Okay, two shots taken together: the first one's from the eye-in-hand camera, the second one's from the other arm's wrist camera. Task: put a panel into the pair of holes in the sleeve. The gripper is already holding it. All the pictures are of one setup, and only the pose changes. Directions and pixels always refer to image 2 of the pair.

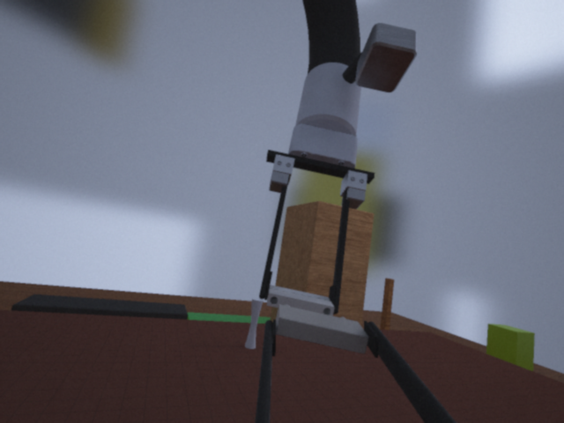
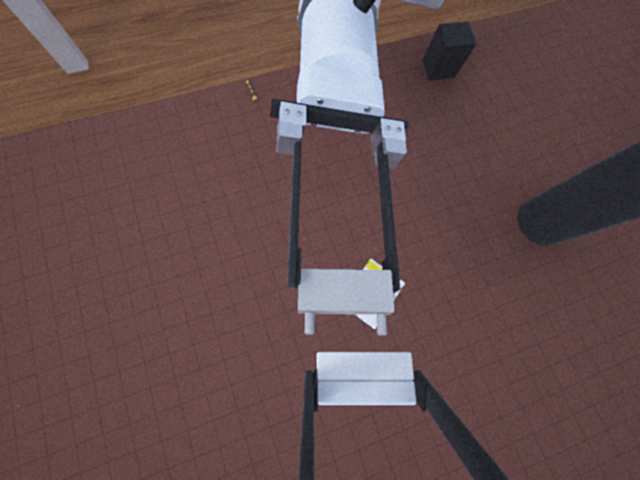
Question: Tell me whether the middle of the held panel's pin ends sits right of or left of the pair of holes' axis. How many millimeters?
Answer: Left, 8.7 mm
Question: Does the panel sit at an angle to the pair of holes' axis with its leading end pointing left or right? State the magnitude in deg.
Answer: Left, 1°
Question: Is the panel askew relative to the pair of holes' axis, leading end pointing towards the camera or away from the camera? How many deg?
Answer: 0°

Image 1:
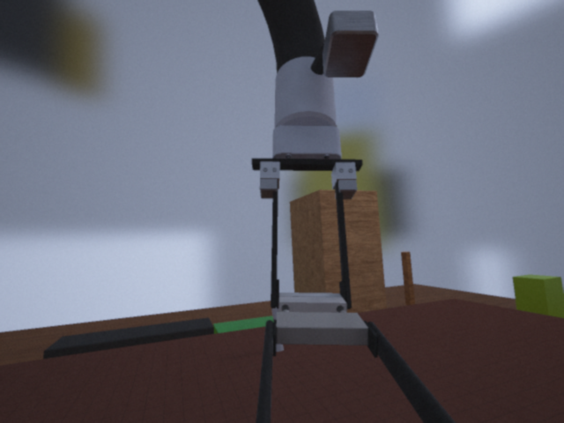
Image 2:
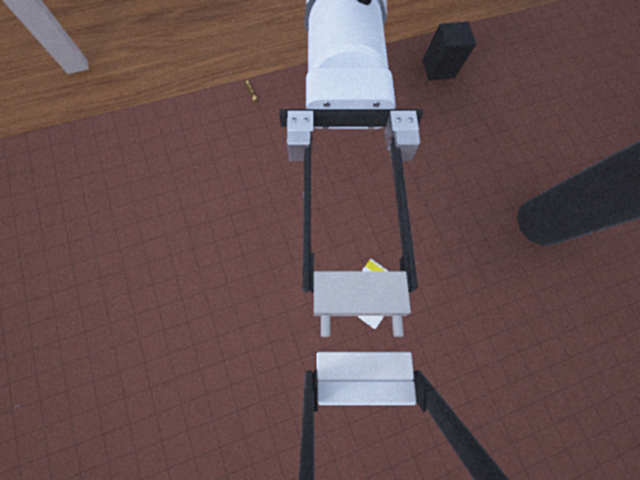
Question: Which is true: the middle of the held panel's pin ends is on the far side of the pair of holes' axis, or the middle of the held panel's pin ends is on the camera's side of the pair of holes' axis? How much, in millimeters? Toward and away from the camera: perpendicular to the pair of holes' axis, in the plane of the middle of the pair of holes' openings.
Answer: 0.0 mm
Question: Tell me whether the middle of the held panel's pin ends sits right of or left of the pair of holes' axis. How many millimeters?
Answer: 0.0 mm
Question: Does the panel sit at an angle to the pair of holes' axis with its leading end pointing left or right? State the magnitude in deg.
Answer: 0°
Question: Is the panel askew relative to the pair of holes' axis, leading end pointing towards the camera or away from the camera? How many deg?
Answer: 0°

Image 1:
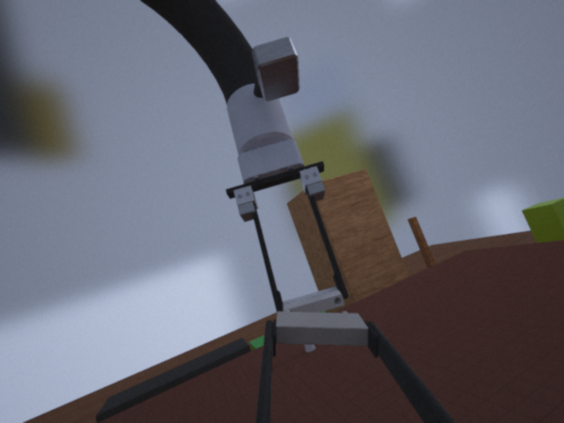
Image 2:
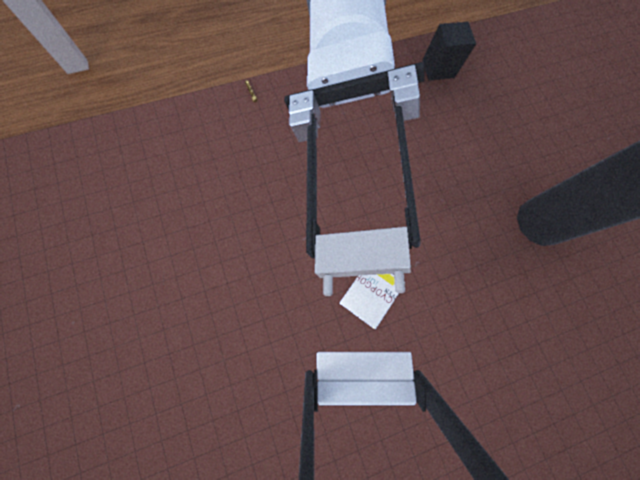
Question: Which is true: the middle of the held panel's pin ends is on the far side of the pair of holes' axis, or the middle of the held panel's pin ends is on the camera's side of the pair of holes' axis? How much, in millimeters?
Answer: Camera's side, 6.8 mm
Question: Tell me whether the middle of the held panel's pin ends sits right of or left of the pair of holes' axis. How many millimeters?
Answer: Right, 1.7 mm
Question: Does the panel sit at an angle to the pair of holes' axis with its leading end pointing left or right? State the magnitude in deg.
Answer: Left, 2°

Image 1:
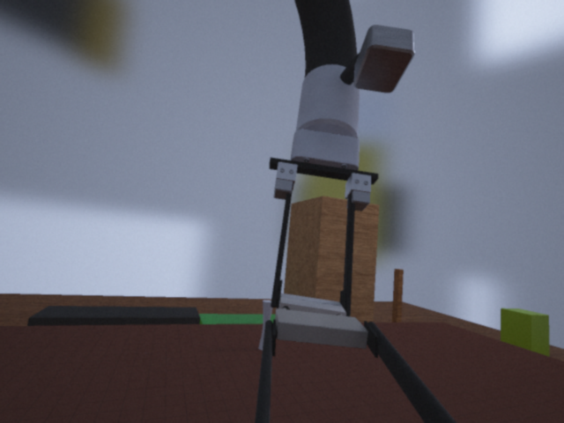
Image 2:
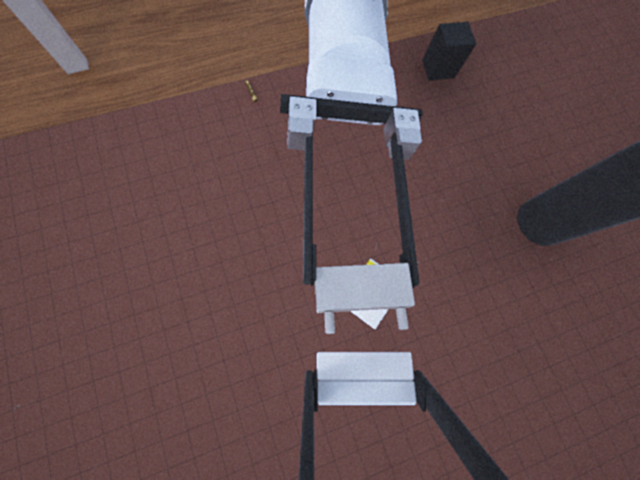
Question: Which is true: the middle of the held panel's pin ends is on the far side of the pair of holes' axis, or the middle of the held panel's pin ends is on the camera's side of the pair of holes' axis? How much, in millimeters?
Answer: Camera's side, 2.8 mm
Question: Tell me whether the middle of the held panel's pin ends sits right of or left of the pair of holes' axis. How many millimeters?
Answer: Right, 2.8 mm
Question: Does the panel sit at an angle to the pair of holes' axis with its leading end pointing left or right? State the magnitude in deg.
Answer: Right, 3°
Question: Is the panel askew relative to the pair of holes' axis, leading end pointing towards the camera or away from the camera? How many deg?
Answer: Away, 3°
